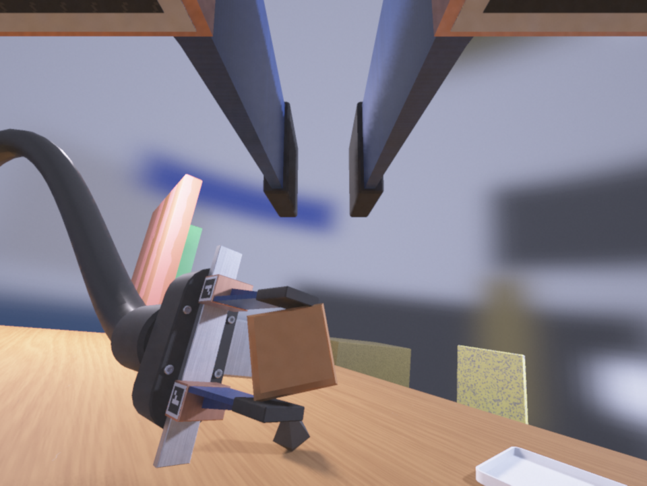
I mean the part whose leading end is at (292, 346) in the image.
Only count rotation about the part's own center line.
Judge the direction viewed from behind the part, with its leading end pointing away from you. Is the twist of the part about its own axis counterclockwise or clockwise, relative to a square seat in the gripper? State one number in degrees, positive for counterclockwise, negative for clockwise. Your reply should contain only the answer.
-18
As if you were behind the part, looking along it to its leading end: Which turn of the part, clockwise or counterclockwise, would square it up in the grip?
Counterclockwise
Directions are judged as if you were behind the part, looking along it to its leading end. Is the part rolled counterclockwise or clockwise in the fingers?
Clockwise
